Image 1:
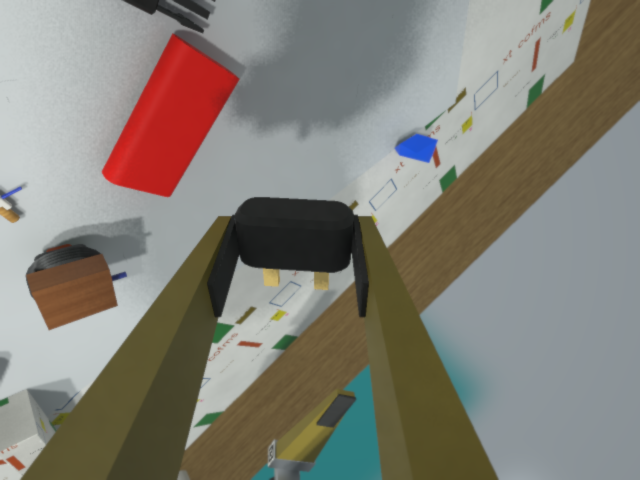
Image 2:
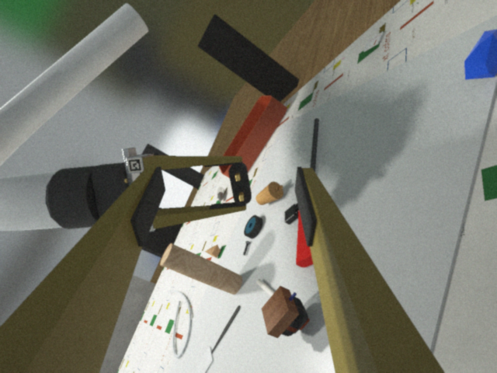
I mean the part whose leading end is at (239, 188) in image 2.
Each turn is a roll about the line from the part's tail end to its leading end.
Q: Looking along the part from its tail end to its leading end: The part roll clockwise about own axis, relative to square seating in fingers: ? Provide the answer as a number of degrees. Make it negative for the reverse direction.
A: 5
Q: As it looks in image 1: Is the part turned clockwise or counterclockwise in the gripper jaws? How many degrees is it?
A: 5° clockwise
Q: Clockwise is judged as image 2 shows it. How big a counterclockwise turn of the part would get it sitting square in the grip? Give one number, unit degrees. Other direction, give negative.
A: -5
